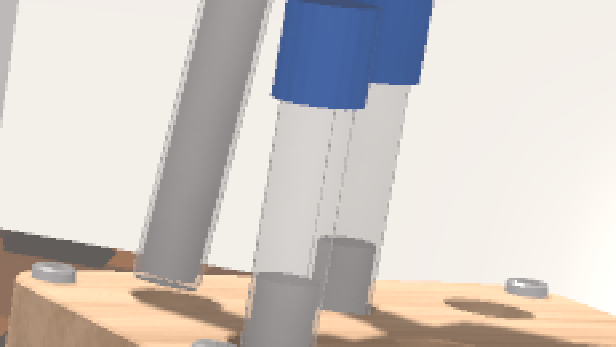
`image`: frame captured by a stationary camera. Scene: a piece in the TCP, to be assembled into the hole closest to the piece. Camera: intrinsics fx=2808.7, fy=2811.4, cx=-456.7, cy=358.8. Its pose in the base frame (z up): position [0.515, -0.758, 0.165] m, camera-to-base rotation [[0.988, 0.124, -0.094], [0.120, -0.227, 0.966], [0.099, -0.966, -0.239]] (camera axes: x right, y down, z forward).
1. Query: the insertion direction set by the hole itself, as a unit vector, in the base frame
[0.00, 0.00, -1.00]
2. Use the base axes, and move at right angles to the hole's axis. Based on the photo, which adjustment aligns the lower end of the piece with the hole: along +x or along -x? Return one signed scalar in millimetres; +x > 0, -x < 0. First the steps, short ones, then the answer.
Move right ≈ 1.7 mm, along [0.99, -0.12, 0.00]
Move farther from the camera ≈ 2.4 mm, along [0.12, 0.99, 0.00]
x: 1.7 × 0.99 + 2.4 × 0.12 = 2.0 mm
=> 2.0
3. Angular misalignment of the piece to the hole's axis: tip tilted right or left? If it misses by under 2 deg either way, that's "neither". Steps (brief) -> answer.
Tip at [165, 283]
30 mm back along its center line: [227, 35]
If it were straight, that would be at [204, 32]
The difference has a component of 23.7 px right
At about 8.76 px/mm, that's 23.7 / 8.76 = 2.7 mm
Its rear end leans asin(2.7 / 30) = 5° that way, so its tip points left
=> left
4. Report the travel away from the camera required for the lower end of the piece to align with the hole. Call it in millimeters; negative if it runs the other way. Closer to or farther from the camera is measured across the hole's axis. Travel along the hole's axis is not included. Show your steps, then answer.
Tip at [165, 283], hole at [177, 298]
Gap along the axis ≈ 2.1 mm
Pushed straight in, it lands at [162, 300]
Its miss has a component of 3.9 px closer to the camera
Scale that way ≈ 1.61 px/mm
Offset = 3.9 / 1.61 = 2.4 mm
=> 2.4
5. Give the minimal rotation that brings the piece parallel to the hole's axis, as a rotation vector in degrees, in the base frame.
[4, -6, 0]
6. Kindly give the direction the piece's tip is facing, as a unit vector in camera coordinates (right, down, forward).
[-0.21, 0.96, 0.18]
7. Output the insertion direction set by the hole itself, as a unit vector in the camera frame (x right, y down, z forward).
[-0.10, 0.97, 0.24]
